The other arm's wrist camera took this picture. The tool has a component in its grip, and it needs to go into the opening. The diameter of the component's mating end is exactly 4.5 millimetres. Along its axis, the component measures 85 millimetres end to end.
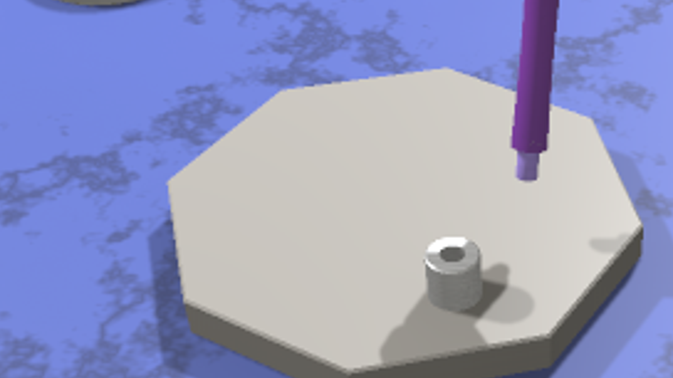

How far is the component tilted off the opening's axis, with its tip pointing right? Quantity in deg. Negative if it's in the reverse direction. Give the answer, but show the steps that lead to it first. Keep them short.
Tip at (526, 177)
30 mm back along its center line: (539, 29)
If it were straight, that would be at (525, 50)
The difference has a component of 15.9 px right
At about 5.27 px/mm, that's 15.9 / 5.27 = 3.0 mm
Its rear end leans asin(3.0 / 30) = 6° that way, so its tip points left
Final answer: -6
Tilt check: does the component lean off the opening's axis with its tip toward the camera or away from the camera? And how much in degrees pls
Toward, 19°
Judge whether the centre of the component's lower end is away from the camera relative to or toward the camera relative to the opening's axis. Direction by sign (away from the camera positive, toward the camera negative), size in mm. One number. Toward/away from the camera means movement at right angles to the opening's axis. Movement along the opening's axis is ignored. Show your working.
Tip at (526, 177), opening at (452, 253)
Gap along the axis ≈ 3.7 mm
Pushed straight in, it lands at (526, 192)
Its miss has a component of 59.8 px away from the camera
Scale that way ≈ 3.21 px/mm
Offset = 59.8 / 3.21 = 18.6 mm
Final answer: 18.6
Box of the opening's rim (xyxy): [439, 245, 465, 262]
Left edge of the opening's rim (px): (439, 254)
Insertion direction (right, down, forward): [-0.03, 0.69, 0.72]
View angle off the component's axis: 71°
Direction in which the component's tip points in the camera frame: [-0.11, 0.88, 0.46]
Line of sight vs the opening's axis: 49°
